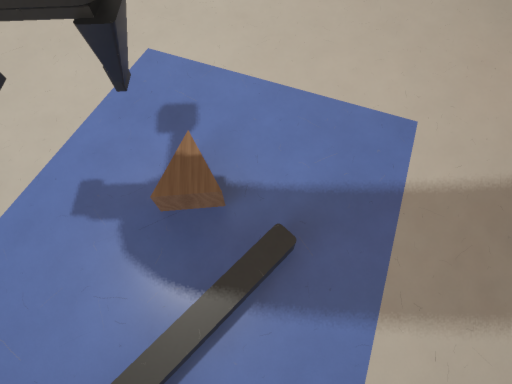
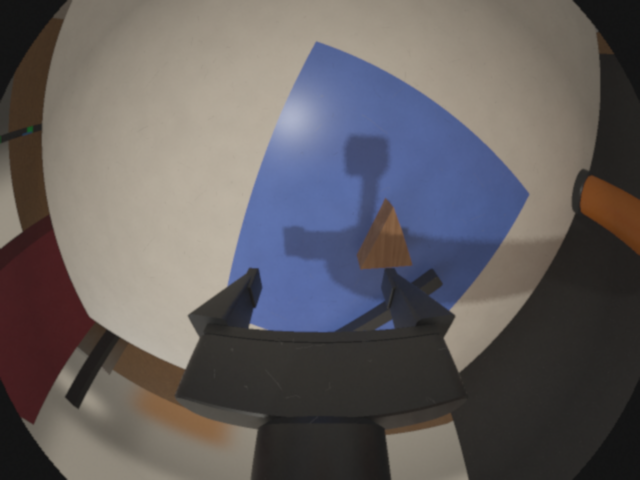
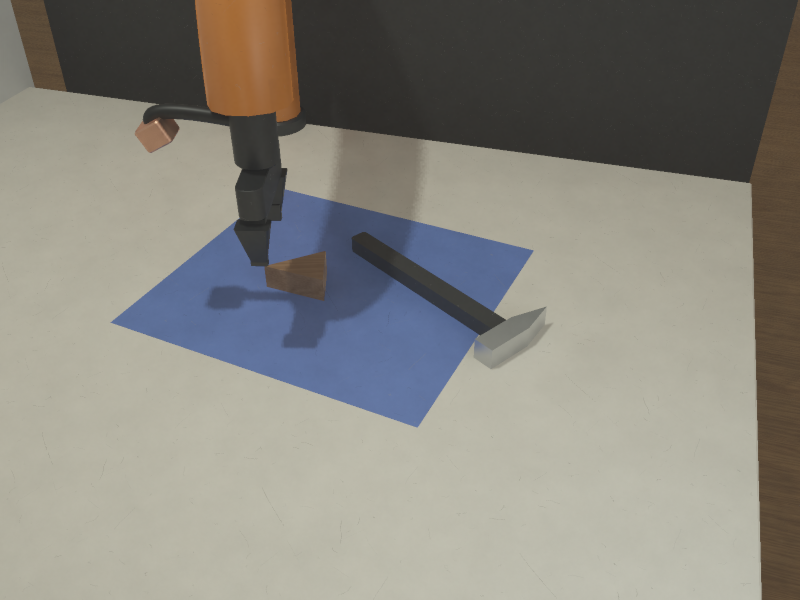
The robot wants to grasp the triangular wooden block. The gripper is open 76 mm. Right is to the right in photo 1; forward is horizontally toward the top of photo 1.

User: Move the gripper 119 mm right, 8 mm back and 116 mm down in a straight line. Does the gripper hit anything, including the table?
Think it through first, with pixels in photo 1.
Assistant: Path of the gripper's tip: (60, 85) to (250, 182)
Height above the table: 103 mm to -13 mm
After 125 mm, a finger hits the triangular wooden block at (168, 165).
Answer: Yes
